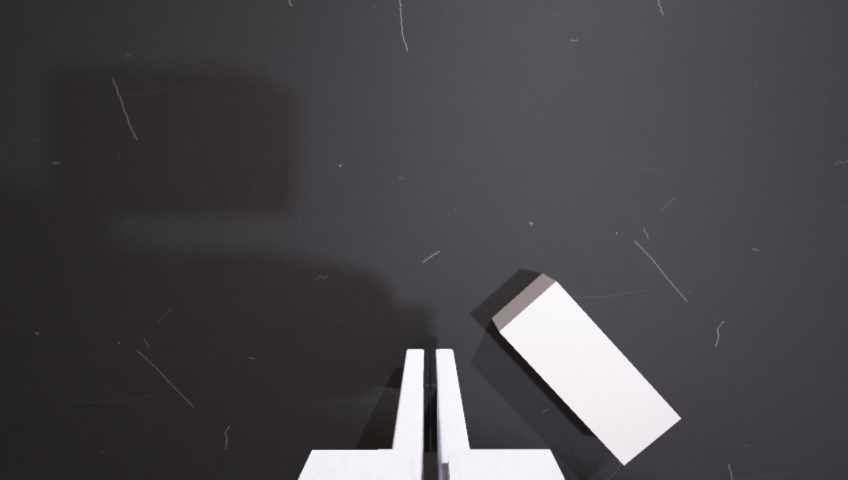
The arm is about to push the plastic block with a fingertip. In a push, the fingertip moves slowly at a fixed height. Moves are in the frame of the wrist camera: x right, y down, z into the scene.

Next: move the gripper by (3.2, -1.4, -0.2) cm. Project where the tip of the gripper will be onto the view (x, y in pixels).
(538, 330)

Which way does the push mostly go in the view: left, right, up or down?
right

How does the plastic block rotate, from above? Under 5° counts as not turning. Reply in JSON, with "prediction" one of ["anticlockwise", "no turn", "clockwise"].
{"prediction": "clockwise"}

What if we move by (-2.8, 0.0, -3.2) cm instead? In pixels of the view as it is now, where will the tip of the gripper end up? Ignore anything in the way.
(298, 430)
